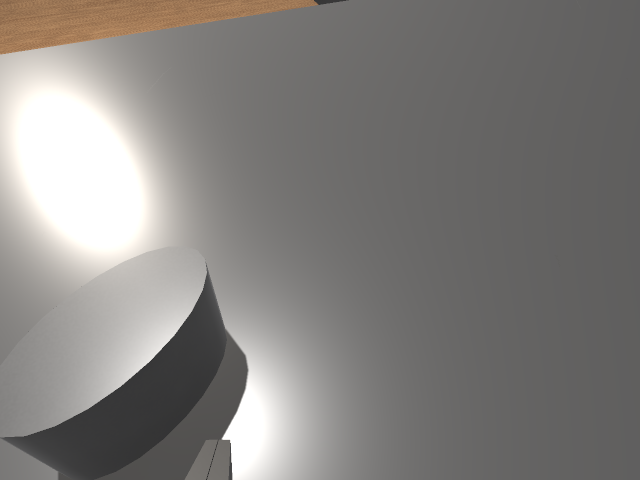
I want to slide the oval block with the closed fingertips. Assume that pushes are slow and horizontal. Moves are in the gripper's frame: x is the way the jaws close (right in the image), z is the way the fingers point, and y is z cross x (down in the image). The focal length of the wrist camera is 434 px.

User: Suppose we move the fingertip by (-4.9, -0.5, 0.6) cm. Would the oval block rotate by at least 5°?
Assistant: Yes
